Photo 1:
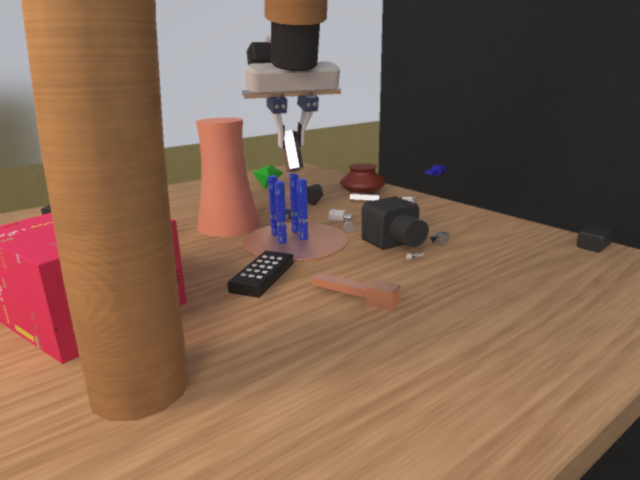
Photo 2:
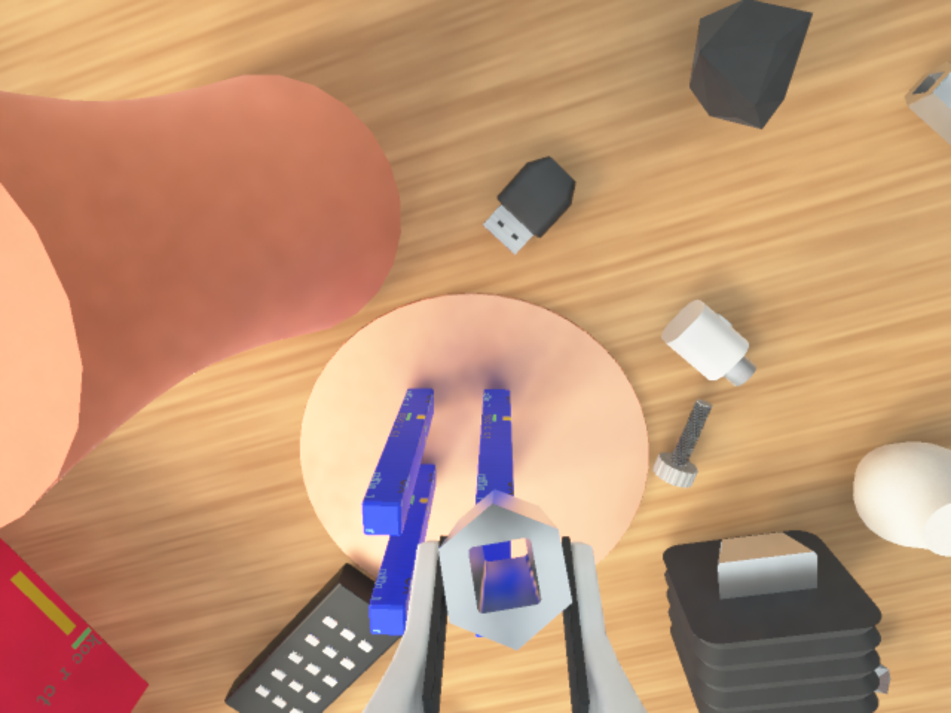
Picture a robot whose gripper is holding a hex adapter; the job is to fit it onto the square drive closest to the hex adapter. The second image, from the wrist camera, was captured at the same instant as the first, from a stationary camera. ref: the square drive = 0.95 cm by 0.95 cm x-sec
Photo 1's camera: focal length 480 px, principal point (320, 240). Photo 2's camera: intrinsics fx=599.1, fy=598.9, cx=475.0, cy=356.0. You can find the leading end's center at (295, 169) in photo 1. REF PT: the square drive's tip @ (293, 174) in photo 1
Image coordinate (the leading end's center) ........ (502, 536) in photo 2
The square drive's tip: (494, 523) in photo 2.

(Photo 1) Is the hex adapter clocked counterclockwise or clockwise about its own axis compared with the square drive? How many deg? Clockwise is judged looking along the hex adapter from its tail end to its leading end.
Counterclockwise, 11 deg

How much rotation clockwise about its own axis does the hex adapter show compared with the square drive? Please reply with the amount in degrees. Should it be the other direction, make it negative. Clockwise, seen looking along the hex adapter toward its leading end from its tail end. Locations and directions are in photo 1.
-11

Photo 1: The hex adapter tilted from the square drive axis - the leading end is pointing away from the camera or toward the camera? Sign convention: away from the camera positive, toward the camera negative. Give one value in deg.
-27

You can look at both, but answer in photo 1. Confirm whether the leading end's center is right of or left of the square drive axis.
Right

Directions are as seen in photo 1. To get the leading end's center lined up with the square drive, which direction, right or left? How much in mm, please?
Left, 1.8 mm

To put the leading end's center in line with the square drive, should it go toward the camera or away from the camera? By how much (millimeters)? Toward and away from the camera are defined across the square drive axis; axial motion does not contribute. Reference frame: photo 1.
Toward, 0.5 mm

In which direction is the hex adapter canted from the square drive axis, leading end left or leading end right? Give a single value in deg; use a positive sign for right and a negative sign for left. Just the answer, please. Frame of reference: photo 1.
+8

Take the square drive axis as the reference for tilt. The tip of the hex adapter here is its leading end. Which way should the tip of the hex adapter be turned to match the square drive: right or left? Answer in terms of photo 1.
Left
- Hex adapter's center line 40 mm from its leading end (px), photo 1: (289, 138)
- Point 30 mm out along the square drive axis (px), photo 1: (292, 149)
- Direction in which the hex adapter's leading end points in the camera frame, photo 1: [0.19, 0.98, -0.10]
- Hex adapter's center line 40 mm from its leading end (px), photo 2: (504, 567)
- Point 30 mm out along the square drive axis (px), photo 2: (493, 613)
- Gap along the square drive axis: 5.4 mm
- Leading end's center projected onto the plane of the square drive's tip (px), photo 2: (502, 523)
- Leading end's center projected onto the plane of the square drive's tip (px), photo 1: (295, 174)

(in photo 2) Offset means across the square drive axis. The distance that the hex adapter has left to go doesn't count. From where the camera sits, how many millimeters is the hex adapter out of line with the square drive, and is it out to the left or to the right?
1.9 mm, to the right
